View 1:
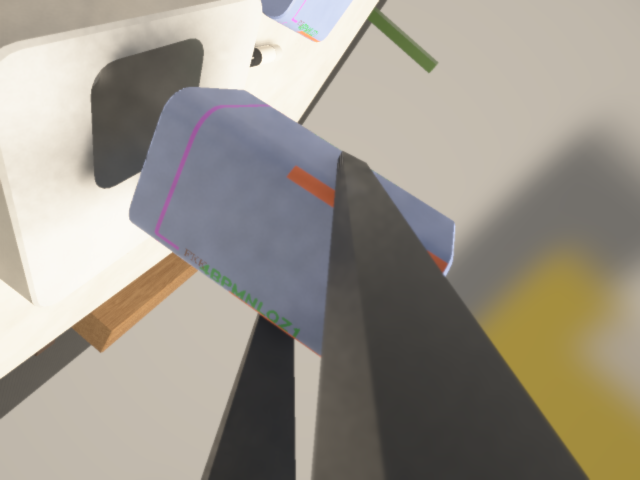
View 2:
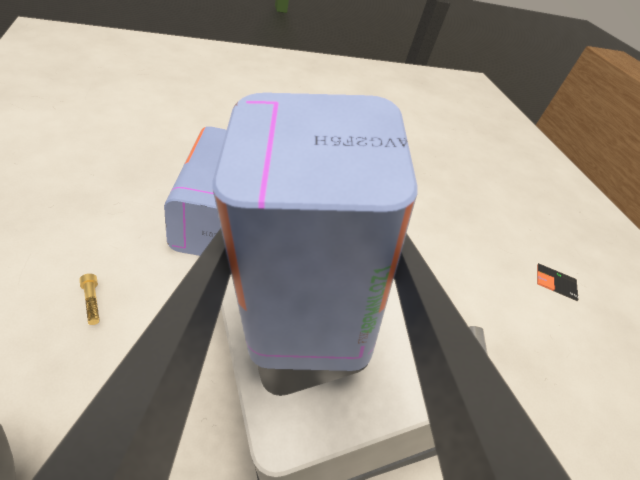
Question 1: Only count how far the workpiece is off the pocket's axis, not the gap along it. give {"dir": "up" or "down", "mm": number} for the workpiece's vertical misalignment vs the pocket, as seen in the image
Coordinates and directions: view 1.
{"dir": "down", "mm": 3.2}
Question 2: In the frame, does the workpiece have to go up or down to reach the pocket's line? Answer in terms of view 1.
It has to go up in the frame.
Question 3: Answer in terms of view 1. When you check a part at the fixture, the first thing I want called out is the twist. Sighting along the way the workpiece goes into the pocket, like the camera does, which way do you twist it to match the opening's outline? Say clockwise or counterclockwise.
counterclockwise
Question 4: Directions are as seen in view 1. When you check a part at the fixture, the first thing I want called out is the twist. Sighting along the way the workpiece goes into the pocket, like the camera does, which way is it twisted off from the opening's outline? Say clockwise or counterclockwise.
clockwise
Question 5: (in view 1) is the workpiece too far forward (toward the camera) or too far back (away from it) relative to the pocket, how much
too far forward, 1.3 mm
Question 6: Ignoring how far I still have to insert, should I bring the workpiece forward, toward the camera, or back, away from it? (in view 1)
I should bring it back.
